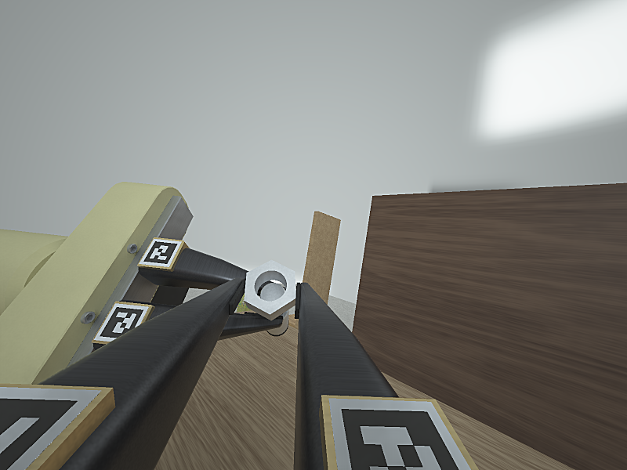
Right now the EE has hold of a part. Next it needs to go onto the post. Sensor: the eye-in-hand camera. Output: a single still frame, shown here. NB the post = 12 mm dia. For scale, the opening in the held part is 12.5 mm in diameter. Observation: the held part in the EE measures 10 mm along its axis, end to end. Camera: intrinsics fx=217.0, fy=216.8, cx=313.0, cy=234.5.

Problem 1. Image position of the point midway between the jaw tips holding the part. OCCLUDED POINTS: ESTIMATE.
(272, 284)
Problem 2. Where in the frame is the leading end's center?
(272, 293)
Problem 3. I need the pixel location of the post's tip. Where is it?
(272, 294)
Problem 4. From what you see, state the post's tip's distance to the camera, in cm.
10.4 cm
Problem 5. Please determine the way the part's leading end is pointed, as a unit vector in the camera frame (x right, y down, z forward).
[-0.11, 0.56, 0.82]
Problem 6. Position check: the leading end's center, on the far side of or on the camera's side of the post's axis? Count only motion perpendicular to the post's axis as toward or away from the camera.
camera's side
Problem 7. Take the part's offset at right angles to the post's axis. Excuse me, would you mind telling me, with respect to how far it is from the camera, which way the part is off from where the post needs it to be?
Too near the camera
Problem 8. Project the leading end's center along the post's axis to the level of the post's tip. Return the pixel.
(272, 298)
